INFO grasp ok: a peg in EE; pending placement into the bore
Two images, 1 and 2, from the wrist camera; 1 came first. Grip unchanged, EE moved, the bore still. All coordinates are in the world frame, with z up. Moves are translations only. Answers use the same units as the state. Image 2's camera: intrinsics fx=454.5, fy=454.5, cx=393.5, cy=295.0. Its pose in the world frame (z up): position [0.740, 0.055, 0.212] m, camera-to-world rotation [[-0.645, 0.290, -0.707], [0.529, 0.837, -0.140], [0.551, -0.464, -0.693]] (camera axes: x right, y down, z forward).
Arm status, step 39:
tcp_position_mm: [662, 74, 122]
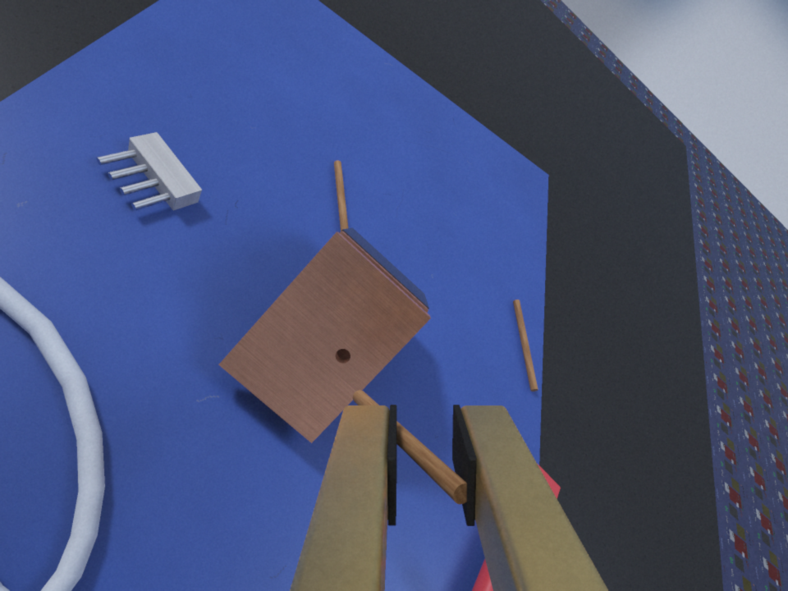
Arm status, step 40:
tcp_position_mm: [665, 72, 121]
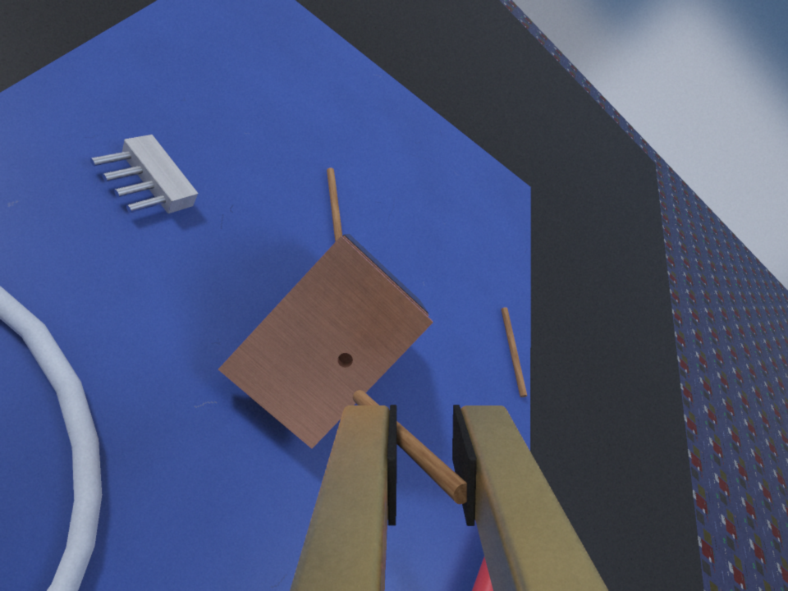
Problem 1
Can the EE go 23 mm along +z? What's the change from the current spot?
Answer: [0, 0, 23]
